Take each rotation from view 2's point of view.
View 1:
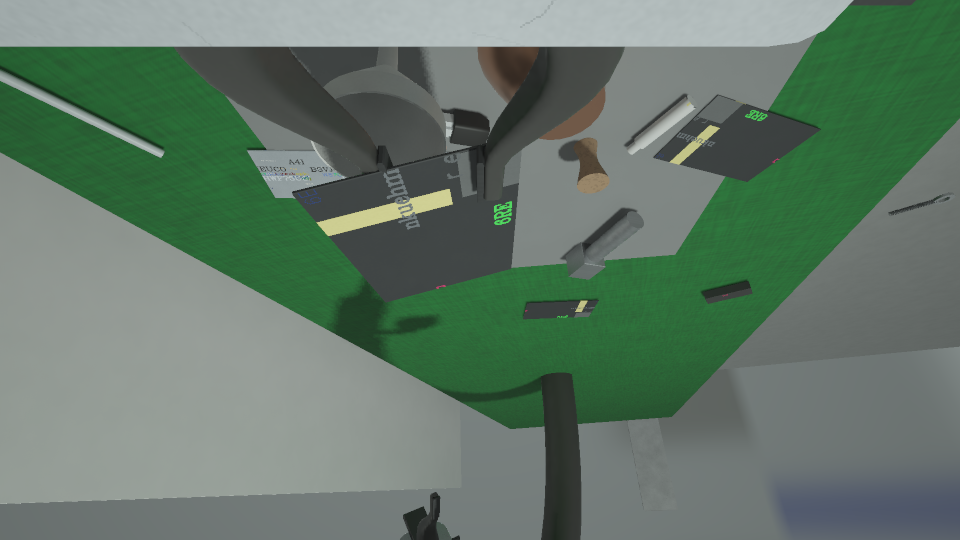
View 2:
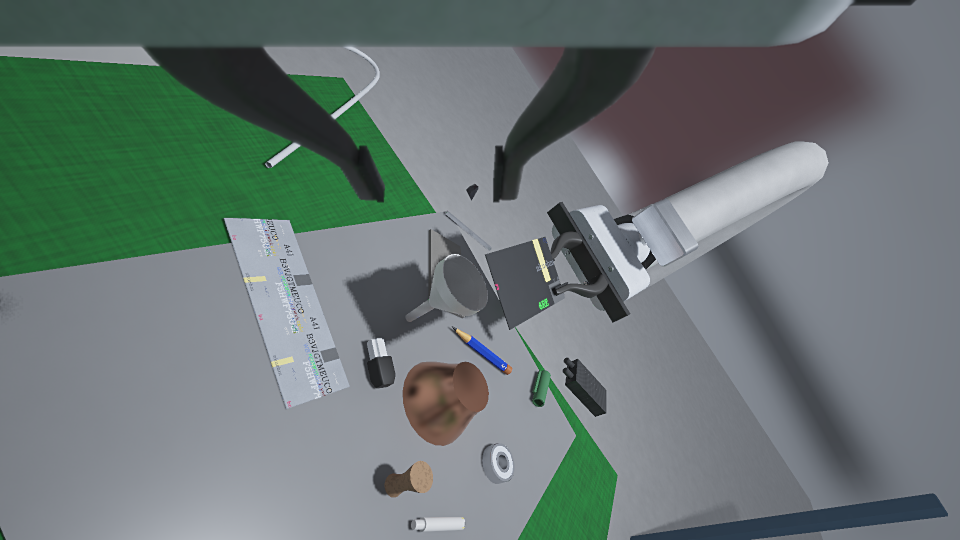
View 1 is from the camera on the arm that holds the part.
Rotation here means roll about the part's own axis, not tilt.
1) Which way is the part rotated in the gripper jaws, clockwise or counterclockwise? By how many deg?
Clockwise, 15°
